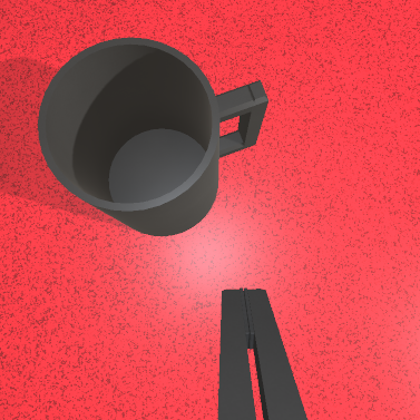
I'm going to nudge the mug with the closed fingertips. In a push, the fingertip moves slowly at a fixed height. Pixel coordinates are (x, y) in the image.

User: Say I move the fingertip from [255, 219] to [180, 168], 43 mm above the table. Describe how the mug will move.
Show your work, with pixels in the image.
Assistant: In the image, it goes mostly left.
The center of mass is at [161, 159]. Projected to the push's height, it's at [159, 155].
The push's line passes through the center of mass.
Pushing left, through the center of mass, slides it with almost no turn.
Answer: It slides along with almost no turn.
